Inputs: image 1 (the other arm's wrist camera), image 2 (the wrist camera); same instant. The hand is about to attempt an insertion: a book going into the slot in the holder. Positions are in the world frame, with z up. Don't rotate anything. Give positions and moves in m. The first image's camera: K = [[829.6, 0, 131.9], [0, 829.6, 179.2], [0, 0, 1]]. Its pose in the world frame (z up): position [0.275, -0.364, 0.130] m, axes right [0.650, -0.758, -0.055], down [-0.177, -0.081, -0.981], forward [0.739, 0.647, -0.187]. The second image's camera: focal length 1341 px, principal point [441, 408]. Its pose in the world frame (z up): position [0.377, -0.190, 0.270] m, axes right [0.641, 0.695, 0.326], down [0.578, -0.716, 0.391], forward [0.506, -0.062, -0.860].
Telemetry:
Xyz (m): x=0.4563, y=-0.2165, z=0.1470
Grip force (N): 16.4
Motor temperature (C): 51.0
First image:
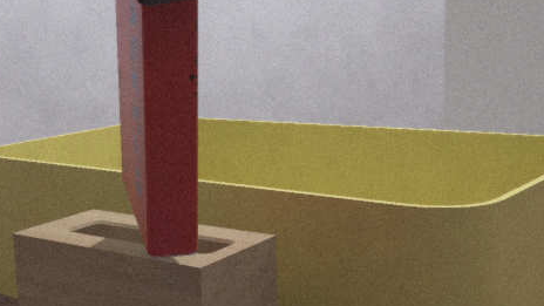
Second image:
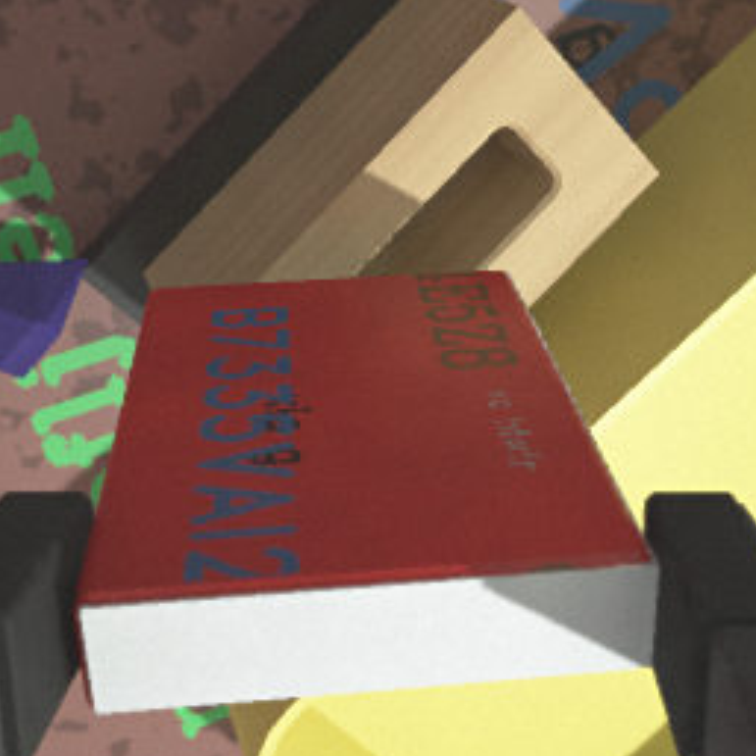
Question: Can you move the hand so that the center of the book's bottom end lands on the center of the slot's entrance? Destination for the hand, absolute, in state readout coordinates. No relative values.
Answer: x=0.4674, y=-0.2026, z=0.1358
